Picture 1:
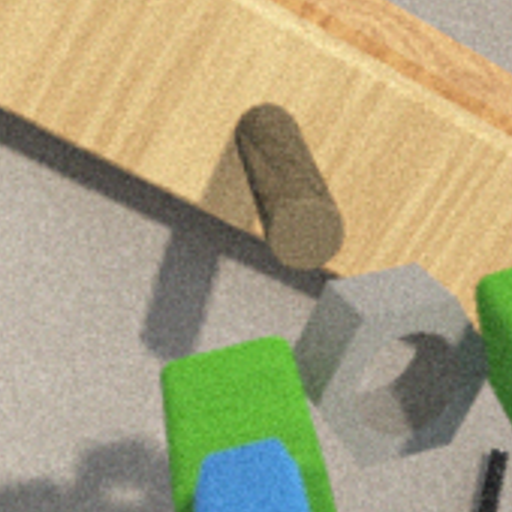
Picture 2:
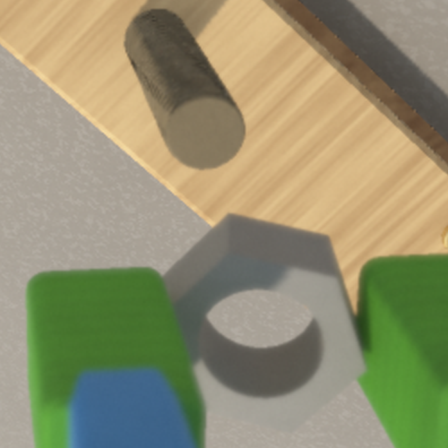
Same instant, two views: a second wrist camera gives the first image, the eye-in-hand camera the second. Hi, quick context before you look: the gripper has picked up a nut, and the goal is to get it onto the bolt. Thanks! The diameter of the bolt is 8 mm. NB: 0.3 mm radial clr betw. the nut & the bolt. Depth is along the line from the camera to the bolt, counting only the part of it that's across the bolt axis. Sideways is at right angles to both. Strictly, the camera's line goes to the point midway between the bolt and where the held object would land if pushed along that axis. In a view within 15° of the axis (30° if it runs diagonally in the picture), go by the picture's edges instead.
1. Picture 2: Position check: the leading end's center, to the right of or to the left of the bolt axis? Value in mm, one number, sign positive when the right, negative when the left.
-2.3

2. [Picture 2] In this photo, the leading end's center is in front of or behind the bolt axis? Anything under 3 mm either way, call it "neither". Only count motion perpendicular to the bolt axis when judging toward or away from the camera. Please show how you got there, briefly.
Picture 2: leading end at (258, 297), bolt at (206, 133)
Picture 1: leading end at (370, 344), bolt at (306, 236)
Let g be the gap along the axis, d the offset away from picture 2's camera, and s the offset to the right in picture 2
s ≈ -2.3 mm
In picture 2 it looks 12.7 mm out along the axis: 0.43 g + 0.9 d + 0.02 s = 12.7
In picture 1 it looks 9.7 mm out along the axis: 0.45 g - 0.85 d + 0.28 s = 9.7
Solving: g = 26.1 mm, d = 1.7 mm
Final answer: neither

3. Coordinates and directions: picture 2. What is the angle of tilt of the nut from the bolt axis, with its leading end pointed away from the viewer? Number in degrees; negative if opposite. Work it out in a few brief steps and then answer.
Leading end at (258, 297)
10 mm back along its center line: (261, 369)
If it were straight, that would be at (294, 372)
The difference has a component of 14.0 px toward the viewer
At about 12.6 px/mm, that's 14.0 / 12.6 = 1.1 mm
Its rear end leans asin(1.1 / 10) = 6° that way, so its leading end points away from the viewer
Final answer: 6

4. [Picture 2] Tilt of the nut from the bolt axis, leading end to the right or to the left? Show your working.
Leading end at (258, 297)
10 mm back along its center line: (261, 369)
If it were straight, that would be at (294, 372)
The difference has a component of 28.2 px to the left
At about 14.82 px/mm, that's 28.2 / 14.82 = 1.9 mm
Its rear end leans asin(1.9 / 10) = 11° that way, so its leading end points to the right
Final answer: Right

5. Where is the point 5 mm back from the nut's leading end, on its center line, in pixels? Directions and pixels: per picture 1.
(398, 373)

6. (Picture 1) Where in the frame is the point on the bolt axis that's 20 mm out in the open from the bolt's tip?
(346, 337)

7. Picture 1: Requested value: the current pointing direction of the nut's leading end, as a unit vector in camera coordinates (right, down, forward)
[-0.26, -0.26, 0.93]

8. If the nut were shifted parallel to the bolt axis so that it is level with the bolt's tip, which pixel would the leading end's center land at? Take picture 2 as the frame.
(192, 159)

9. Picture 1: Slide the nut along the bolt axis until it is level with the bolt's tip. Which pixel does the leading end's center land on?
(313, 210)

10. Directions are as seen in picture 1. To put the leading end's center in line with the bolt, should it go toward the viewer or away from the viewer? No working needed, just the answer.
Away
